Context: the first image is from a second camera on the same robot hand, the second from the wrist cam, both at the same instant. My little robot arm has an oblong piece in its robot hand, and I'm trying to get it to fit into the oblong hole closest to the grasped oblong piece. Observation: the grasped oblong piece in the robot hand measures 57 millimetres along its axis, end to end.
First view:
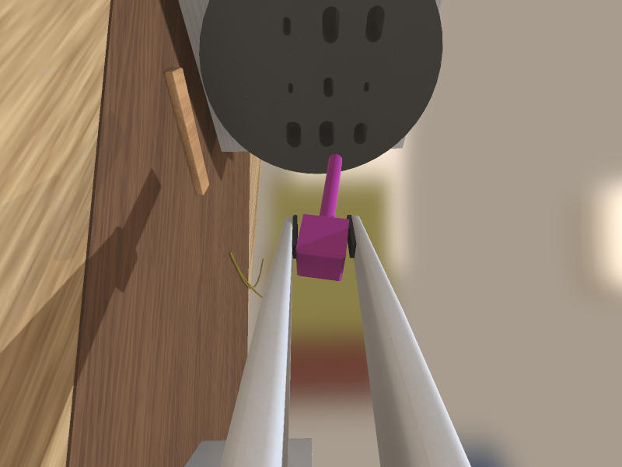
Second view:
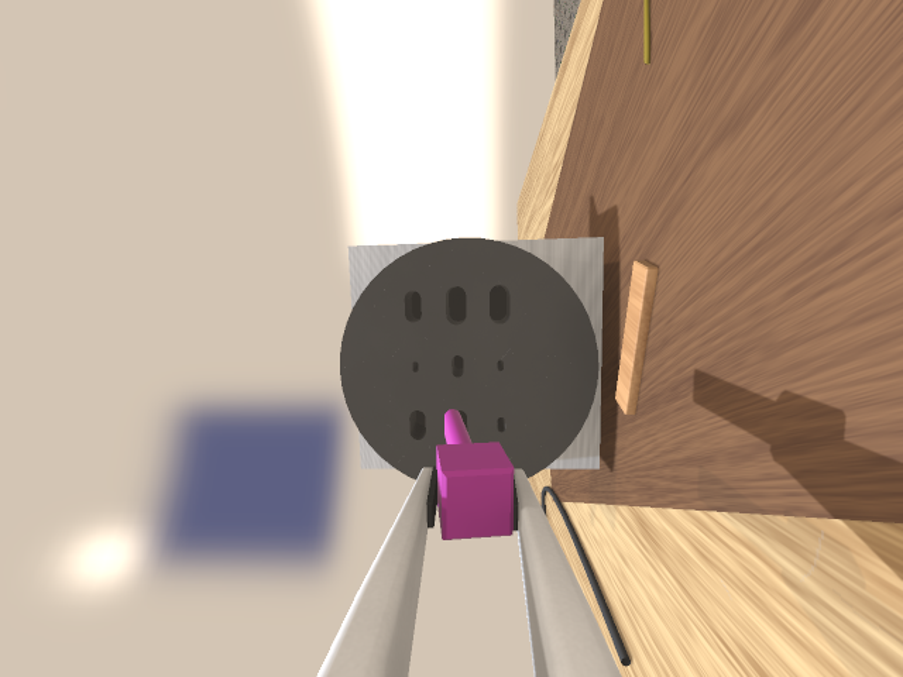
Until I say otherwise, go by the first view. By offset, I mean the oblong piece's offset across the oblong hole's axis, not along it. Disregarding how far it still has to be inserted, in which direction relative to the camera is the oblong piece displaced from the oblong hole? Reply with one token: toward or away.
toward

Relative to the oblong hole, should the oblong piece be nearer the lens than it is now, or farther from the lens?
Farther

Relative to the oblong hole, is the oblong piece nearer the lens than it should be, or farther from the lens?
Nearer

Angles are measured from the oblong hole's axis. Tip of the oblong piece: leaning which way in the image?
Right

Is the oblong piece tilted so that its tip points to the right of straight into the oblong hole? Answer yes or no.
yes
